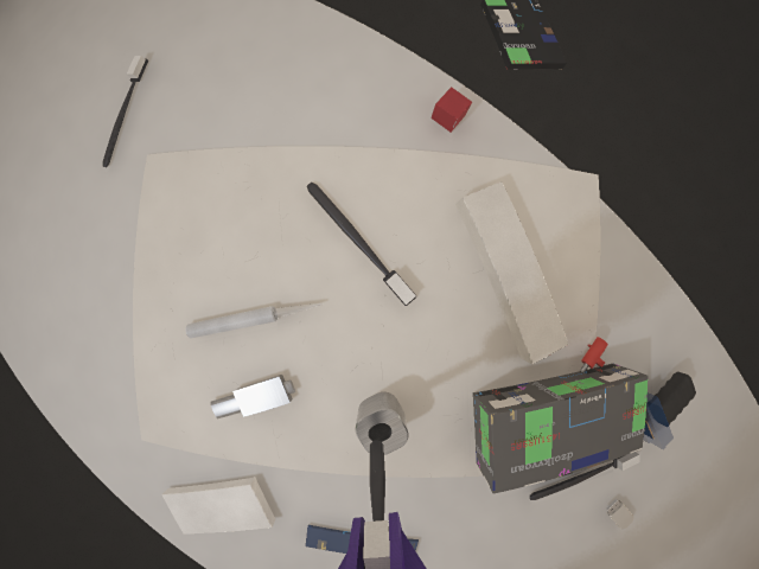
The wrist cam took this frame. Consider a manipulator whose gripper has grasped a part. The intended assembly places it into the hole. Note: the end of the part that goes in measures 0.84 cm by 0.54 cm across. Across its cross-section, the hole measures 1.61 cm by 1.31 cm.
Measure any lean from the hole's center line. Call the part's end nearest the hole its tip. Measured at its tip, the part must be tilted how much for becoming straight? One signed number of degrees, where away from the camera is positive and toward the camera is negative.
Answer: +2°
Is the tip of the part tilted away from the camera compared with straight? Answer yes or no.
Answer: no
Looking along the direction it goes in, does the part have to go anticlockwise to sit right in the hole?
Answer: Yes
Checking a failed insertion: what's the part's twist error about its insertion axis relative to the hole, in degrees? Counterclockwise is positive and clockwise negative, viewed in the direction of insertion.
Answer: -23°
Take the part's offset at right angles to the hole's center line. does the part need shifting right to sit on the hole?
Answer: yes
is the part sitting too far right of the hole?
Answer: no
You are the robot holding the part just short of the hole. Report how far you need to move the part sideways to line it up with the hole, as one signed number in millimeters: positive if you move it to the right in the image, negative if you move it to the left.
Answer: +2.2 mm
